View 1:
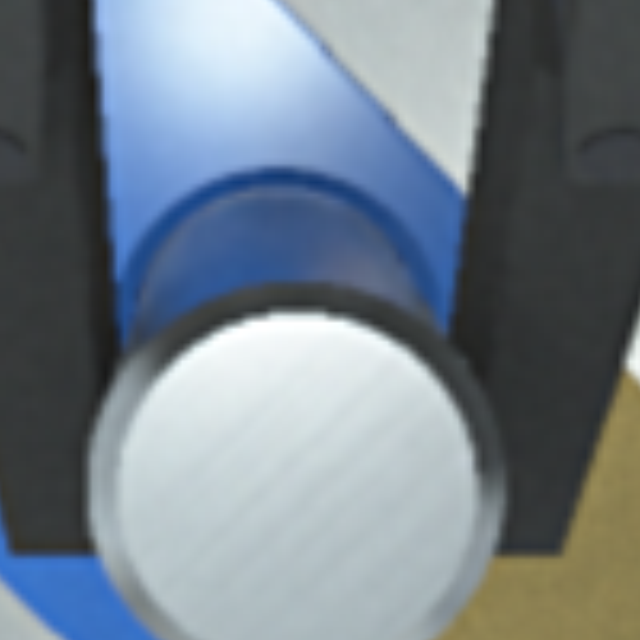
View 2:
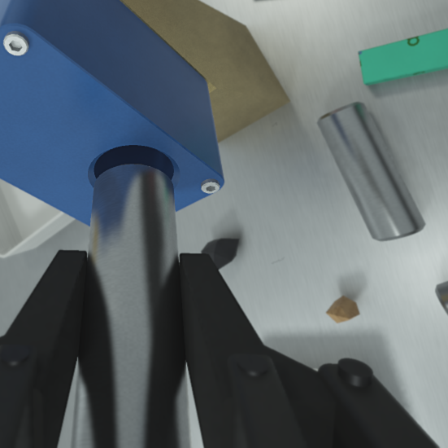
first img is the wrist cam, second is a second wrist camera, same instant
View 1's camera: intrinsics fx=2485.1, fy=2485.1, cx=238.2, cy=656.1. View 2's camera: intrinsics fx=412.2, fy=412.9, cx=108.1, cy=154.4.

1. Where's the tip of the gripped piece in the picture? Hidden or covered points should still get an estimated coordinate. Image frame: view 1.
(278, 337)

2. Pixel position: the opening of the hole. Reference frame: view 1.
(277, 337)

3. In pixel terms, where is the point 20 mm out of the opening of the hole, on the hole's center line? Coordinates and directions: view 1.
(280, 367)

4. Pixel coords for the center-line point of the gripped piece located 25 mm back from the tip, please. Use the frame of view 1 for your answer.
(283, 377)

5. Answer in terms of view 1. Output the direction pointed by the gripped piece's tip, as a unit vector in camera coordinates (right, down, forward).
[0.00, -0.25, 0.97]

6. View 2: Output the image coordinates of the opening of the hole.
(133, 176)

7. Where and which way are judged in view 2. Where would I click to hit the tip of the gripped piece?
(133, 185)

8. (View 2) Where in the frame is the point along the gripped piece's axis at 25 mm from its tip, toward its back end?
(132, 252)

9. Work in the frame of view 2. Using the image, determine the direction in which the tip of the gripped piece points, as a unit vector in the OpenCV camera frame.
[0.05, -0.74, 0.67]

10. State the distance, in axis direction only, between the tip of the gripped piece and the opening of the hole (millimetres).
4.3

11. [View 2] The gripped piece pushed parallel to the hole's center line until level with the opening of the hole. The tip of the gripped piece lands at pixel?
(133, 175)

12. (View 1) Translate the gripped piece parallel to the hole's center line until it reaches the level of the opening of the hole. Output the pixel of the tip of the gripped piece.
(277, 332)

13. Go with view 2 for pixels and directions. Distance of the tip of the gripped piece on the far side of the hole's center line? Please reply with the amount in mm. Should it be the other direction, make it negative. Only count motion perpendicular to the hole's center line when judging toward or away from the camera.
-0.5

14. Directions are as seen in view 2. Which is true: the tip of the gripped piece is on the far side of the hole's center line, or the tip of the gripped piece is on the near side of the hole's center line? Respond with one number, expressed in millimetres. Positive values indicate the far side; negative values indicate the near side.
-0.5
